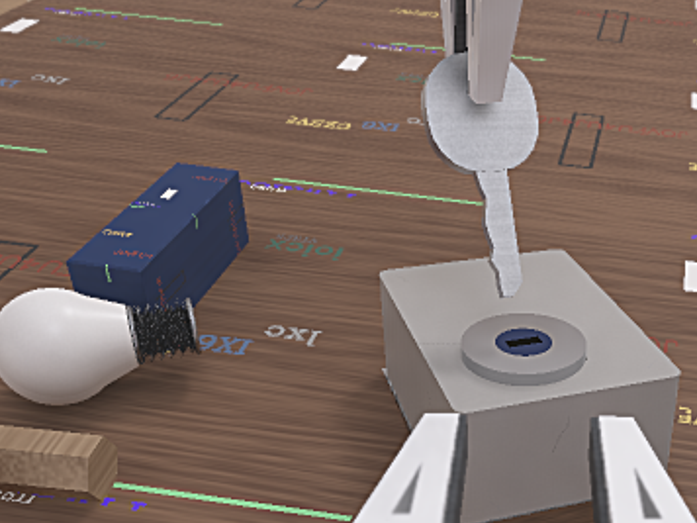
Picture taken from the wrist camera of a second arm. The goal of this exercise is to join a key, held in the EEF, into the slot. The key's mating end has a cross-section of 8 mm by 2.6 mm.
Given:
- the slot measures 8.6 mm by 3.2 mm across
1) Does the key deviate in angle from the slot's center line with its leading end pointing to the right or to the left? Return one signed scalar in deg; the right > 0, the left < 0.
9

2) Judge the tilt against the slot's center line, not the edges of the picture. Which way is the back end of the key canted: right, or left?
It's canted left.

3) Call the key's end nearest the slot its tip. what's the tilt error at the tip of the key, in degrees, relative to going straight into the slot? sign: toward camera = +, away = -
+31°

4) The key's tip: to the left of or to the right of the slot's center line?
Left

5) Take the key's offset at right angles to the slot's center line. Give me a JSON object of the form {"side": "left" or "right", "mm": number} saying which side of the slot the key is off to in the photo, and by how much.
{"side": "left", "mm": 4.3}
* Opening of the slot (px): (523, 341)
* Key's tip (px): (506, 297)
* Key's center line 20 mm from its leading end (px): (494, 211)
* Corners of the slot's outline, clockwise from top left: (505, 341), (537, 336), (542, 342), (509, 347)
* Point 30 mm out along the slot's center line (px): (526, 223)
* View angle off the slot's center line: 61 degrees
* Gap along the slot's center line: 11.9 mm
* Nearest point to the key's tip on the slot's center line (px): (524, 297)
